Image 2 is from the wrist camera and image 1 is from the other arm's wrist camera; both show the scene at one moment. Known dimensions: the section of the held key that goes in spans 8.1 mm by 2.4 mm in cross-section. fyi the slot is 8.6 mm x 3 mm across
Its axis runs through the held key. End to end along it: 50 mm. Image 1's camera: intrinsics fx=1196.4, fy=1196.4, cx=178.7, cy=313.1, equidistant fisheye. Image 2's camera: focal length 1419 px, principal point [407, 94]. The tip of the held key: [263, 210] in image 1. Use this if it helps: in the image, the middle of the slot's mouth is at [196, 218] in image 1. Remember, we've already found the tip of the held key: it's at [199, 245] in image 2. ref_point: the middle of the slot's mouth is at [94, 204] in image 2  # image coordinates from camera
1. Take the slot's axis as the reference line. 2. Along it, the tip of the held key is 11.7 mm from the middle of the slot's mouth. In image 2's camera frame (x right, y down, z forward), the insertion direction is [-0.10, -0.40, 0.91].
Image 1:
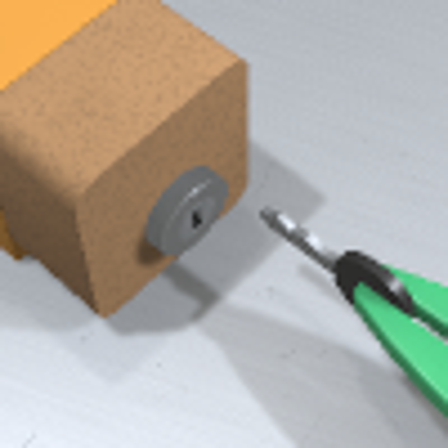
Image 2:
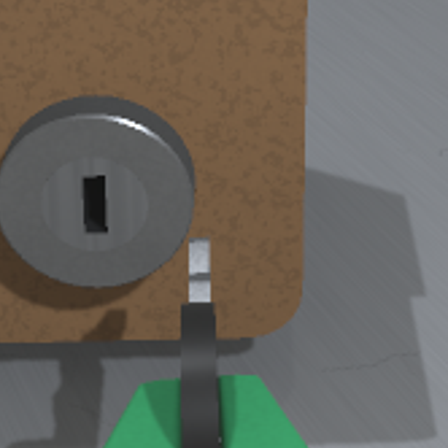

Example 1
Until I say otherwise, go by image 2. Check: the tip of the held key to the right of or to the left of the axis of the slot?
Right

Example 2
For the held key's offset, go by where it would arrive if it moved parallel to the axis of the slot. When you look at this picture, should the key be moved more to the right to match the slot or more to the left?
left

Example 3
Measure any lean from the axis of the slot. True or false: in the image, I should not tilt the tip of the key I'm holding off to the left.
True

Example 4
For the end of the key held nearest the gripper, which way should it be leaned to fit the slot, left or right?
left
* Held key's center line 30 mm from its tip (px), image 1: [349, 273]
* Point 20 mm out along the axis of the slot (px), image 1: [250, 262]
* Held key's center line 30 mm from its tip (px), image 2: [201, 382]
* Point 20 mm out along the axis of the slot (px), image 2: [78, 282]
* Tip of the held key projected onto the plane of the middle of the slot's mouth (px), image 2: [202, 202]
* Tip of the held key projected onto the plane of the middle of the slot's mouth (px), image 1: [232, 186]
